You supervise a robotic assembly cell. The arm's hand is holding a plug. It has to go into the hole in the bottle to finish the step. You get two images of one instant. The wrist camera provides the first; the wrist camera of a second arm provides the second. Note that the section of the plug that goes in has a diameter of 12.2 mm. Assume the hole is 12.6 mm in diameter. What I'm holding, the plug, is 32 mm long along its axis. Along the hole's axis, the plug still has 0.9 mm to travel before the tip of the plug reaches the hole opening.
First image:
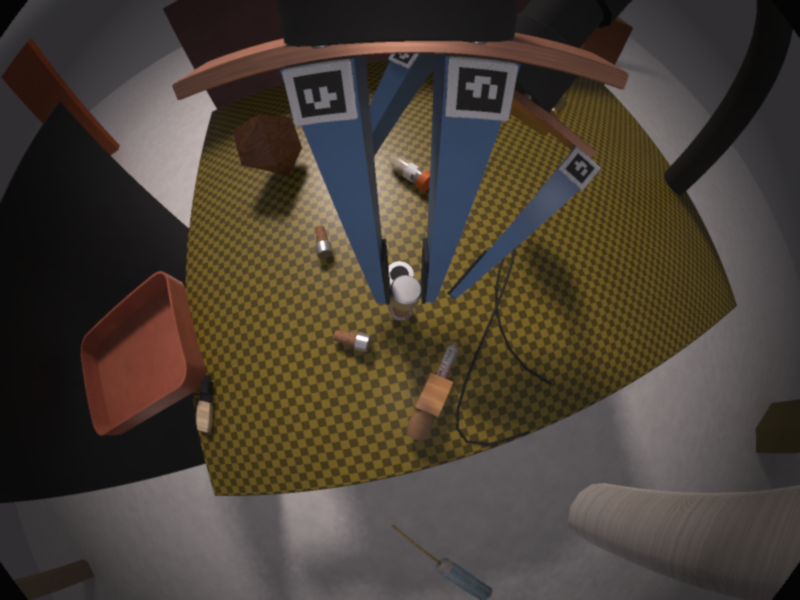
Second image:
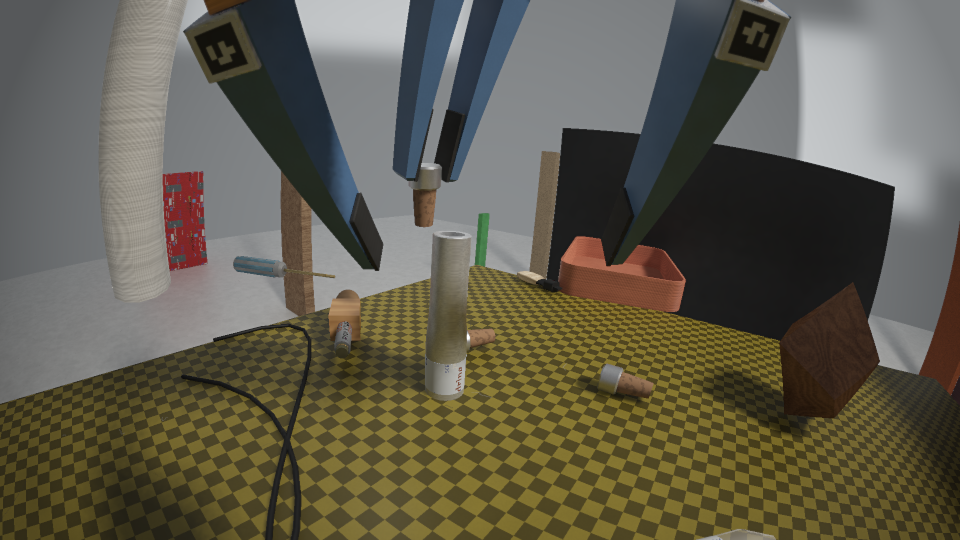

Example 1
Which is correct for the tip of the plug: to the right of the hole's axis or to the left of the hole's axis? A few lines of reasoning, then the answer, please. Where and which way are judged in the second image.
Lower end at [423, 224], hole at [452, 234]
Gap along the axis ≈ 0.9 mm
Pushed straight in, it lands at [423, 226]
Its miss has a component of 28.9 px left
Scale that way ≈ 1.94 px/mm
Offset = 28.9 / 1.94 = 14.9 mm
Answer: left
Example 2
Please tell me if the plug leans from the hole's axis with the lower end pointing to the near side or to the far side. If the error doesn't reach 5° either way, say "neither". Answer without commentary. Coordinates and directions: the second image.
far side
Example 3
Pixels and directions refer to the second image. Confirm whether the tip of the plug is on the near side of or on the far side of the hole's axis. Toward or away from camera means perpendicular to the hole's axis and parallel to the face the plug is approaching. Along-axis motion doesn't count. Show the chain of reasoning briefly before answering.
The second image: lower end at [423, 224], hole at [452, 234]
The first image: lower end at [400, 310], hole at [399, 274]
Let g be the gap along the axis, d the offset away from the second image's camera, and s the offset to the right in the second image
s ≈ -14.9 mm
In the second image it looks 4.3 mm out along the axis: 0.98 g + 0.18 d + 0.01 s = 4.3
In the first image it looks -22.8 mm out along the axis: 0.37 g - 0.74 d + 0.57 s = -22.8
Solving: g = 0.9 mm, d = 19.8 mm
Answer: far side
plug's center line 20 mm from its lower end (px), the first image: [404, 297]
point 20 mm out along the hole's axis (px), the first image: [398, 261]
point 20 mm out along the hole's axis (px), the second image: [455, 193]
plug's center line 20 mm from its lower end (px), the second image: [424, 188]
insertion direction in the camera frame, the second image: [-0.08, 0.96, 0.25]
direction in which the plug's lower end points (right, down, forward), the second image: [-0.07, 0.91, 0.40]
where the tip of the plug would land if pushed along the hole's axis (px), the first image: [400, 310]
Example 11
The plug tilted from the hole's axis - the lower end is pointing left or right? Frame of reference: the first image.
left
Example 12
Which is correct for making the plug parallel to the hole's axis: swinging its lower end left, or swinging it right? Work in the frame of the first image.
right
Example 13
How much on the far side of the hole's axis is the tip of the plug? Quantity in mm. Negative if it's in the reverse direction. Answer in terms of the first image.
-24.9
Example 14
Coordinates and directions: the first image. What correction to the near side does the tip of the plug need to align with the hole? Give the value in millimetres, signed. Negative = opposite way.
-24.9
